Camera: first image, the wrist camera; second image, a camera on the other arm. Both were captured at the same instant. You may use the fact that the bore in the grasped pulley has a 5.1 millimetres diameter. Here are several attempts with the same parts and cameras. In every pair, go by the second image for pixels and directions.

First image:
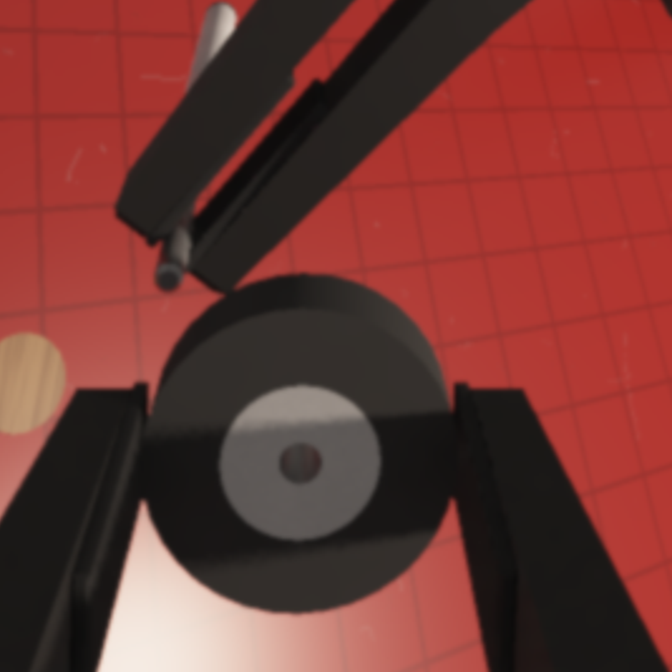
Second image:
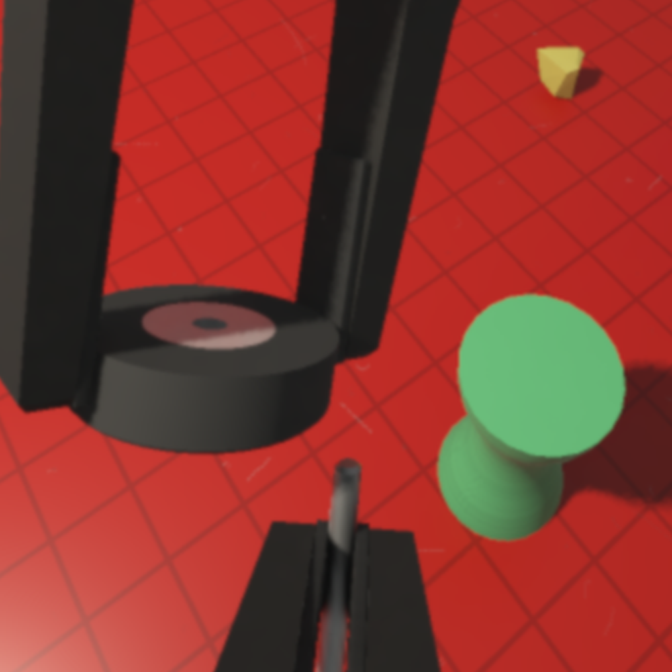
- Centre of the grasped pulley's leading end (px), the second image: [200, 392]
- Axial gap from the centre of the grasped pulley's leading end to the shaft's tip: 9.4 mm

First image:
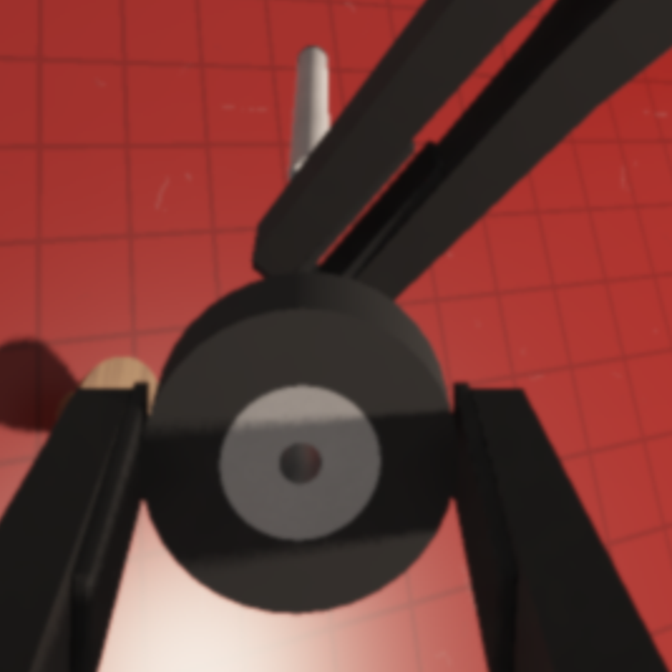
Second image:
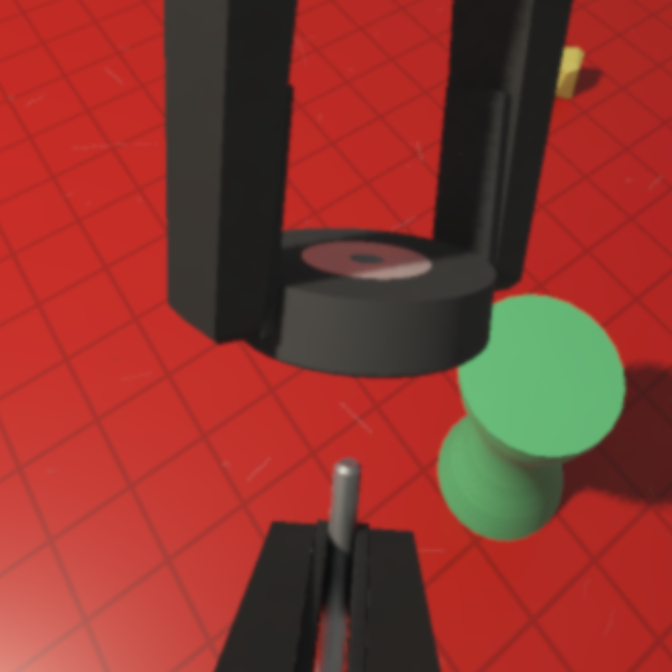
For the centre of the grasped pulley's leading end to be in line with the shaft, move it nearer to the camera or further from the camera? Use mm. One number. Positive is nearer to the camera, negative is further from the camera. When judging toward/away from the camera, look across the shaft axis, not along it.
0.0
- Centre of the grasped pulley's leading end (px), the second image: [360, 326]
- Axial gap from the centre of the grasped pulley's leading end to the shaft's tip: 20.6 mm
